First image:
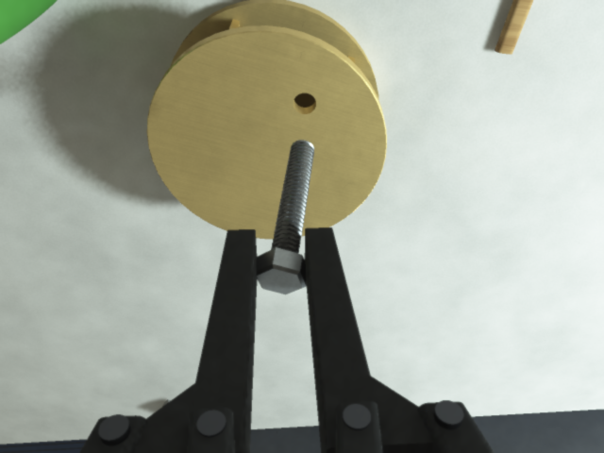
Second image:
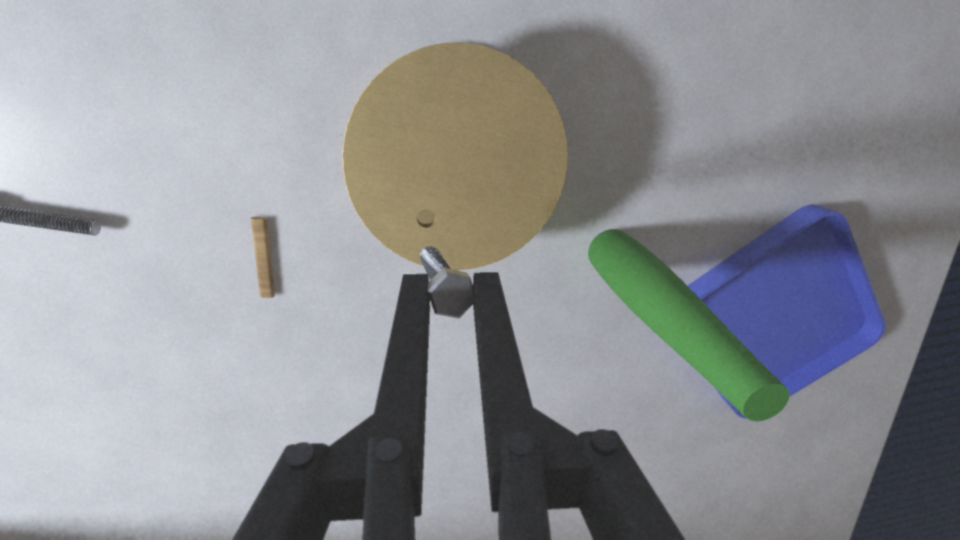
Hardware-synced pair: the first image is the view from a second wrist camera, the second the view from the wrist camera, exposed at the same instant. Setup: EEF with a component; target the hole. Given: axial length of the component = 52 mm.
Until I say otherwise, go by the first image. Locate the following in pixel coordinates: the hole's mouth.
(304, 103)
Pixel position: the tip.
(302, 148)
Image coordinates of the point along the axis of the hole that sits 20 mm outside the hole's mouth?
(303, 129)
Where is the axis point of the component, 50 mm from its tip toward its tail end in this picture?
(280, 276)
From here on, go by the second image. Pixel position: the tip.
(429, 255)
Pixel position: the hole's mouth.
(426, 218)
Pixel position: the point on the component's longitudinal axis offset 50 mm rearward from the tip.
(452, 294)
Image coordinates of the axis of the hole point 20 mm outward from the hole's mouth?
(427, 234)
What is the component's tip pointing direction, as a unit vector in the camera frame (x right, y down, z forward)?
[-0.22, -0.26, 0.94]
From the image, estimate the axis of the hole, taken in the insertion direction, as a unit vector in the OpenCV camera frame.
[-0.13, -0.44, 0.89]
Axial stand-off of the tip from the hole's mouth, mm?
37 mm
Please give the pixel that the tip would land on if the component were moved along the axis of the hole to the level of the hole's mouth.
(426, 223)
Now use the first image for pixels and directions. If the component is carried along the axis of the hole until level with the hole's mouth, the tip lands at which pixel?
(304, 97)
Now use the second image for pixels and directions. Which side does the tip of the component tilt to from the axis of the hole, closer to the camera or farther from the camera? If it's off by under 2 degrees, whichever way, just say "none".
Farther
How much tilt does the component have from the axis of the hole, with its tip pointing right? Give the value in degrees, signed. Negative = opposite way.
-6
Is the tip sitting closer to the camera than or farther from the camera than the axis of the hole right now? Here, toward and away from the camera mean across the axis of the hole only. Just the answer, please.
Farther
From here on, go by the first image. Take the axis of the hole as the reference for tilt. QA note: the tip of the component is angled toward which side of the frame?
Right
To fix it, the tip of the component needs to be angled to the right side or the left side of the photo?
It needs to be angled to the left side.
